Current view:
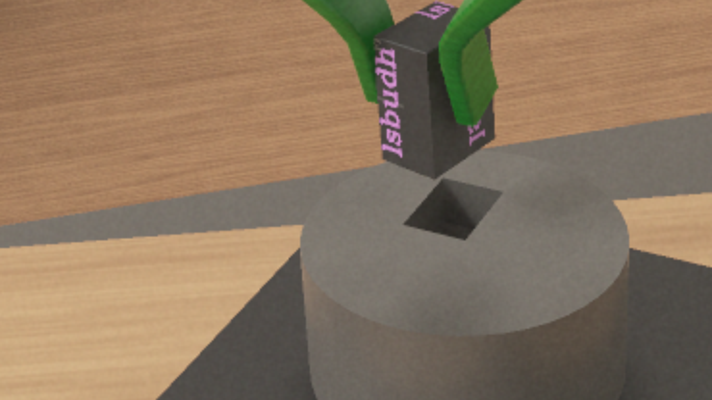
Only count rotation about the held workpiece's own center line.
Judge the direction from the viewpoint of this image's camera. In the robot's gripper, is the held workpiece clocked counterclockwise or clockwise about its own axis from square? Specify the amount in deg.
Clockwise, 11°

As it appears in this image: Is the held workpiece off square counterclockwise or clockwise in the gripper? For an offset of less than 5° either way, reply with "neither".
Clockwise

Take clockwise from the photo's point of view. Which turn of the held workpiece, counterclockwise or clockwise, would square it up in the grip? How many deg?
Counterclockwise, 11°
